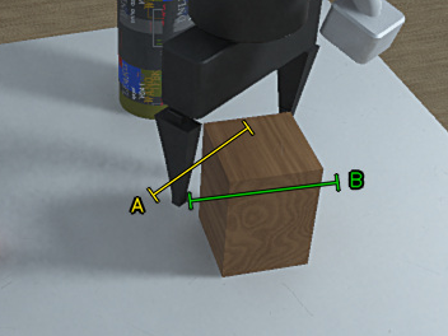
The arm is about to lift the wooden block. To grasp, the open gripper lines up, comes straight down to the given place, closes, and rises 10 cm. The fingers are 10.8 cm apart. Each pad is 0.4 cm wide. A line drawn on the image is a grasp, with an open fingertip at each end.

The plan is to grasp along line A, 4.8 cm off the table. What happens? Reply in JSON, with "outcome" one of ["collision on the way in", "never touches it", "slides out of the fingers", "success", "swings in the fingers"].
{"outcome": "slides out of the fingers"}
